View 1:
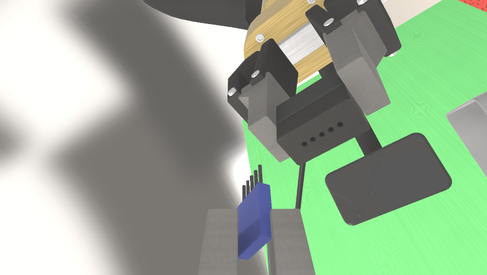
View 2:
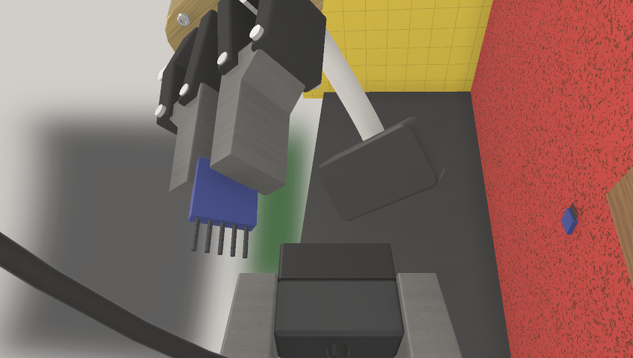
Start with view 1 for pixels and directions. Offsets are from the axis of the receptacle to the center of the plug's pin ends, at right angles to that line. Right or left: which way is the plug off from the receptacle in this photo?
It's off to the left.
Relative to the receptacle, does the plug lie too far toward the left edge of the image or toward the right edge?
It lies too far toward the left edge.
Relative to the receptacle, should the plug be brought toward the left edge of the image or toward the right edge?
It should be brought toward the right edge.
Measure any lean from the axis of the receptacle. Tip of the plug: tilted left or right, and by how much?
Left by 4°
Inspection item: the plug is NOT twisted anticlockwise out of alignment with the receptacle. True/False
False
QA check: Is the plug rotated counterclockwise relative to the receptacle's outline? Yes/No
Yes
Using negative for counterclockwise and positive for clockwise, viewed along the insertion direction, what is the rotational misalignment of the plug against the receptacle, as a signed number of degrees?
-26°
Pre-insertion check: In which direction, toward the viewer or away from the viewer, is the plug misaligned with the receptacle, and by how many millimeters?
Away from the viewer, 17 mm
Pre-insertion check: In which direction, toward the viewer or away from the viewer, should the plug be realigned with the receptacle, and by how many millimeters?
Toward the viewer, 17 mm
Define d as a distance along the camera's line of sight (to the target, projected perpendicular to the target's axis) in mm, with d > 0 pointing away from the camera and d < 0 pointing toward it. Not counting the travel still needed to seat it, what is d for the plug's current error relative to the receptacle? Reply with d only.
17
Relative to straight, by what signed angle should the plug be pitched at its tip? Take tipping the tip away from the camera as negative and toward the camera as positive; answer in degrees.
-11°
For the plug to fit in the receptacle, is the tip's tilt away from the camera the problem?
No
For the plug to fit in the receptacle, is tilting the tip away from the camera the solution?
Yes
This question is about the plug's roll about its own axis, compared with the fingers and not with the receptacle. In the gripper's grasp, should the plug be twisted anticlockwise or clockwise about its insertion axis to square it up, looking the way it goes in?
Anticlockwise
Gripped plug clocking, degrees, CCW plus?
-24°
